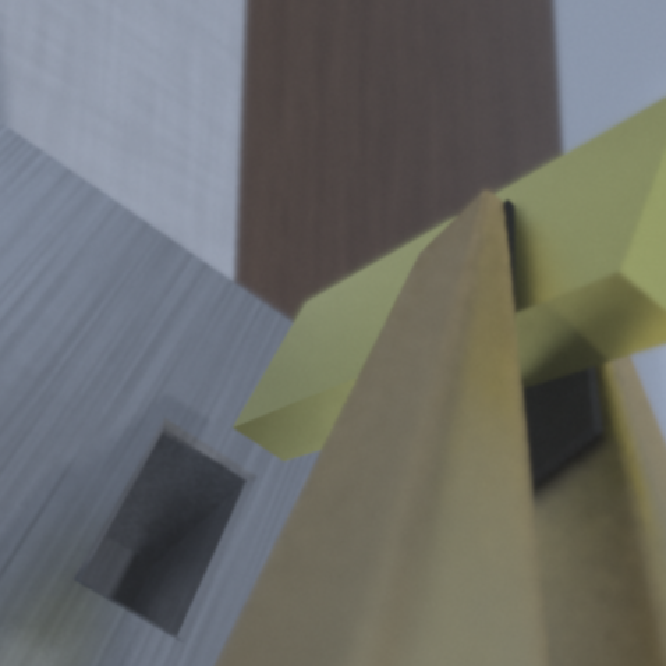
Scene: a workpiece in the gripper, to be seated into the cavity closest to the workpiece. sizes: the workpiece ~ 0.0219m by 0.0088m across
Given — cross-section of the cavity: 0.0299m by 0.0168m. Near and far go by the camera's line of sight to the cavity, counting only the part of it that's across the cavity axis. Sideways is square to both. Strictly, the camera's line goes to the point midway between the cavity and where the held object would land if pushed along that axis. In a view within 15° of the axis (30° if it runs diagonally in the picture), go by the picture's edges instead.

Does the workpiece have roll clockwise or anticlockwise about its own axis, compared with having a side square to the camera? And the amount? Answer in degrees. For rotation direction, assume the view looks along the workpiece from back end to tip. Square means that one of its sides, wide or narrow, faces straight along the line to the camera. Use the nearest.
anticlockwise, 35°

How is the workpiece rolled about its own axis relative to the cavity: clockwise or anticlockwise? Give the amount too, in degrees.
anticlockwise, 1°

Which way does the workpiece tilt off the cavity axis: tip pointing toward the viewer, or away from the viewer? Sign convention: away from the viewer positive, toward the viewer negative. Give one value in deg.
19

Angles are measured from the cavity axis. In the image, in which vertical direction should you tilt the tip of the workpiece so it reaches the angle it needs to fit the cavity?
Down

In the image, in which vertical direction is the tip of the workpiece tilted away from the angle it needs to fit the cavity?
Up

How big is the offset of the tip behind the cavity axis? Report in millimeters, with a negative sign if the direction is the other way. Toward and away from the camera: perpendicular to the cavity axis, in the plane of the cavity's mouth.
6

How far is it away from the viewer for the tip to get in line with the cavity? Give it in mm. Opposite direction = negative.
-6

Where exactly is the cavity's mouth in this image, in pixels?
(173, 523)

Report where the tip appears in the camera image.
(294, 379)

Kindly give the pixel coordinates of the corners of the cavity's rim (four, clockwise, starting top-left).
(167, 425), (250, 477), (180, 633), (82, 576)

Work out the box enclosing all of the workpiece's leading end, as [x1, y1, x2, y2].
[232, 301, 351, 461]

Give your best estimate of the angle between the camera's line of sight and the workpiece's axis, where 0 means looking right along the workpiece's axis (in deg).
27°

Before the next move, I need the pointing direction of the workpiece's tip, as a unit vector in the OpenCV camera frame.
[-0.55, 0.32, 0.77]

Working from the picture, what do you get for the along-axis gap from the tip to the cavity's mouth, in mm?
35 mm

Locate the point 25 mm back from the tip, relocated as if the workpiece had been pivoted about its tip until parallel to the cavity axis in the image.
(393, 284)

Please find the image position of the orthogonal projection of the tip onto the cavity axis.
(288, 416)

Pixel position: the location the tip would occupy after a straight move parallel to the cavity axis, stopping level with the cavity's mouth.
(182, 486)
